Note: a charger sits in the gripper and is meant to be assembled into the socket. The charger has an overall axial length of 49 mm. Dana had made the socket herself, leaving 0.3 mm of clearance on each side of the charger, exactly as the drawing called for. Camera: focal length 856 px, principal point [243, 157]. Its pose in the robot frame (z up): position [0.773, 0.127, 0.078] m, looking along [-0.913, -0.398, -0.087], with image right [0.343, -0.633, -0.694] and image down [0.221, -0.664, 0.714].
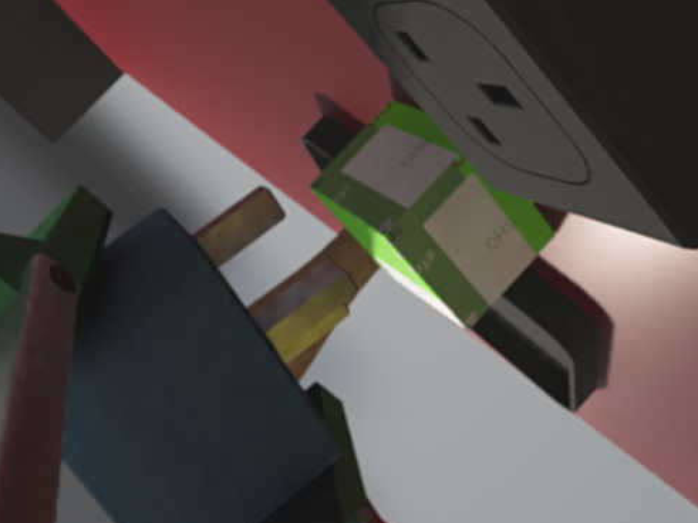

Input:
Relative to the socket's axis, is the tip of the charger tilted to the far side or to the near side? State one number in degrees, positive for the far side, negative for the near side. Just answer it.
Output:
5
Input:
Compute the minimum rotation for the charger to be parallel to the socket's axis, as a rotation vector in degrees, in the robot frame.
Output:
[11, 1, 0]
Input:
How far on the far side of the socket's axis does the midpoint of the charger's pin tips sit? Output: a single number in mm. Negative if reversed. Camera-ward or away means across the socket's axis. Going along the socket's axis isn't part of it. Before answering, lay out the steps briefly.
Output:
Tip at [327, 262], socket at [475, 92]
Gap along the axis ≈ 39.4 mm
Pushed straight in, it lands at [485, 94]
Its miss has a component of 5.7 px to the near side
Scale that way ≈ 1.91 px/mm
Offset = 5.7 / 1.91 = 3.0 mm
Final answer: -3.0
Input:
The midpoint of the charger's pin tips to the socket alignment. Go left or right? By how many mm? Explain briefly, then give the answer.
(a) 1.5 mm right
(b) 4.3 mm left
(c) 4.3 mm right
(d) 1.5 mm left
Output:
Tip at [327, 262], socket at [475, 92]
Gap along the axis ≈ 39.4 mm
Pushed straight in, it lands at [485, 94]
Its miss has a component of 8.6 px right
Scale that way ≈ 5.87 px/mm
Offset = 8.6 / 5.87 = 1.5 mm
Final answer: d
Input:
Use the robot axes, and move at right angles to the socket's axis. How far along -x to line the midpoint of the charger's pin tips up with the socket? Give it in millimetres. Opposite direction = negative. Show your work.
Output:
Move right ≈ -1.5 mm, along [0.53, -0.85, 0.00]
Move to the far side ≈ 3.0 mm, along [-0.85, -0.53, 0.00]
x: -1.5 × 0.53 + 3.0 × -0.85 = -3.3 mm
Final answer: 3.3
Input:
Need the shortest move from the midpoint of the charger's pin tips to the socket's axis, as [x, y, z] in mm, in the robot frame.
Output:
[-3.3, -0.4, 0.0]
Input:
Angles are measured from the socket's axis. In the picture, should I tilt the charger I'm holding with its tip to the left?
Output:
Yes
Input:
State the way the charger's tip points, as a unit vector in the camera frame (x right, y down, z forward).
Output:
[0.80, -0.58, 0.15]
